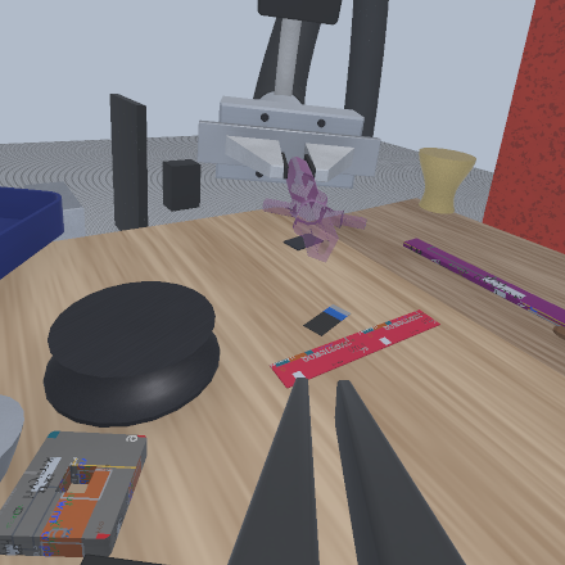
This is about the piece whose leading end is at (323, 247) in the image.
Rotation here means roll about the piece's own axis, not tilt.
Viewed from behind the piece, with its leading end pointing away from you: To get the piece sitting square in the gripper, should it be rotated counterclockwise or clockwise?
clockwise
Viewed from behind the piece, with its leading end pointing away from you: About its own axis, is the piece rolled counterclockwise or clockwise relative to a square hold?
counterclockwise
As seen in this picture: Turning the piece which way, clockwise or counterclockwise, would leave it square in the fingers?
counterclockwise
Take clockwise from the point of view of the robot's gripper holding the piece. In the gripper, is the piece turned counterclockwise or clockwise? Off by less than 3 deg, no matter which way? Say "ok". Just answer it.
counterclockwise
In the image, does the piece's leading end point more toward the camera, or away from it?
toward
